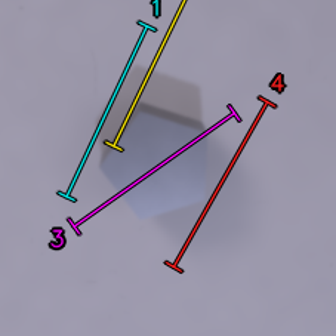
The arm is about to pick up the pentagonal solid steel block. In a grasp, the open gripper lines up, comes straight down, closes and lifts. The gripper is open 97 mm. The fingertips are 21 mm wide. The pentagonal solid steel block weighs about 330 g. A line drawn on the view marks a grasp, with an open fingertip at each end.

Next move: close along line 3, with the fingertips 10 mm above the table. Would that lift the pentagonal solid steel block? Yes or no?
Yes
